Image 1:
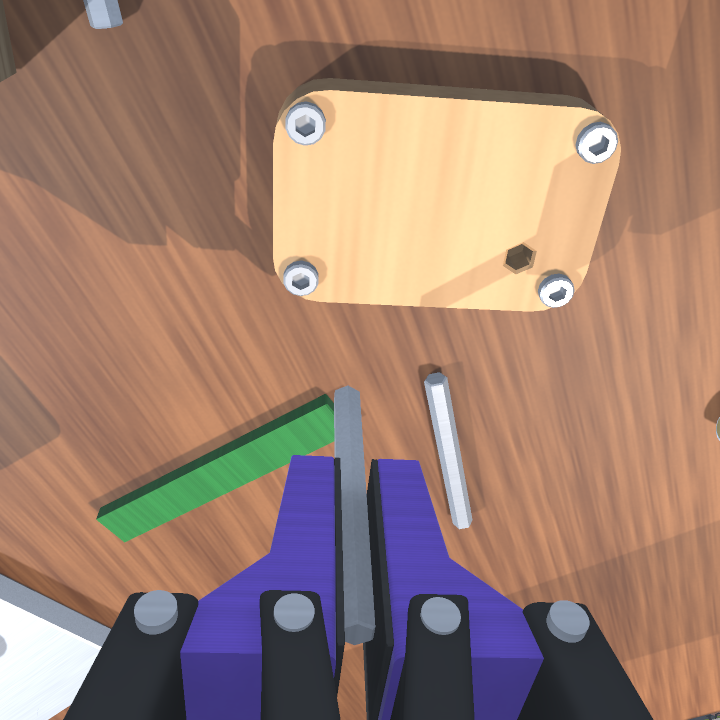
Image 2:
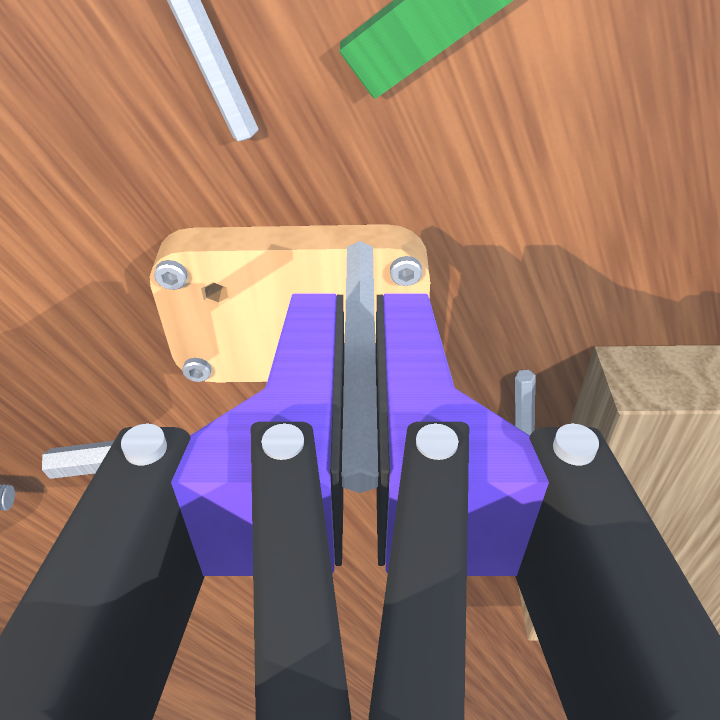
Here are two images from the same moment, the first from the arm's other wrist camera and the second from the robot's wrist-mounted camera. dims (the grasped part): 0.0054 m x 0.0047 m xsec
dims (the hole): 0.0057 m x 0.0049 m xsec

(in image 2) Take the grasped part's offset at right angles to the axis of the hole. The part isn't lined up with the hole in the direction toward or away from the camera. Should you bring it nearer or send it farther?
Farther

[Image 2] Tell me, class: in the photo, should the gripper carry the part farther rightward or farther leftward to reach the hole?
It should carry it farther leftward.
